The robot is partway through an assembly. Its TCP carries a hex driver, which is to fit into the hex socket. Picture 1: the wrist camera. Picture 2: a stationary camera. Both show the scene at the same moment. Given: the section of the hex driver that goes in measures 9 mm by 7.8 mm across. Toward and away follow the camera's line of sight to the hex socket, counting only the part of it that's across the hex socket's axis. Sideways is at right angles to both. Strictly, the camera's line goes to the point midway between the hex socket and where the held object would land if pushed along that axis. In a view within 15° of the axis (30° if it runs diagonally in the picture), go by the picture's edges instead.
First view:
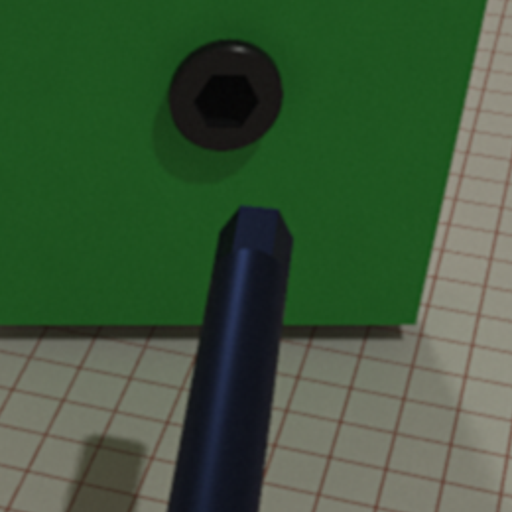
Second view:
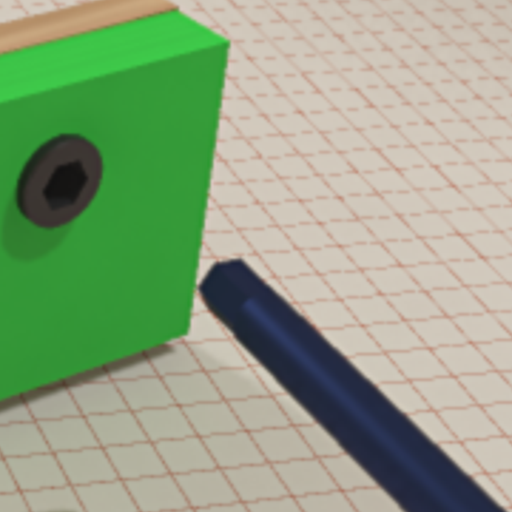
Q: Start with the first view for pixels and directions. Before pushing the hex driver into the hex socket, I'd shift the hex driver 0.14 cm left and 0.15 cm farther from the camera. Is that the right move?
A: Not yet. Swing the hex driver's rear end 10° right, pivoting on its leading end. Then make that move, and slide it straight in.
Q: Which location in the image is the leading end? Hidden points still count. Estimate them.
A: (256, 232)
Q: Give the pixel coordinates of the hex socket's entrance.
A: (226, 102)
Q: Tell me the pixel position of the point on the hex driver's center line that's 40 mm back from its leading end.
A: (221, 457)
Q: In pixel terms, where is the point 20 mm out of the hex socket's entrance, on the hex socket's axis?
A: (237, 181)
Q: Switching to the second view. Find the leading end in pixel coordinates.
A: (221, 280)
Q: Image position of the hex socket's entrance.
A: (65, 185)
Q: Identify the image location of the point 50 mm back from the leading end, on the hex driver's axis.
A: (441, 498)
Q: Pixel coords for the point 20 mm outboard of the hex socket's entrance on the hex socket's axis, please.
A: (149, 246)
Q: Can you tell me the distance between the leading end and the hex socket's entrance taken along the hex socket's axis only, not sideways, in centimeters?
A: 3.41 cm
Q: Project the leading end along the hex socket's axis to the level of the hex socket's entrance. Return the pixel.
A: (72, 173)
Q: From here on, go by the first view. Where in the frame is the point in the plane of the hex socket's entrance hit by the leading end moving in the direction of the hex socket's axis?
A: (235, 89)
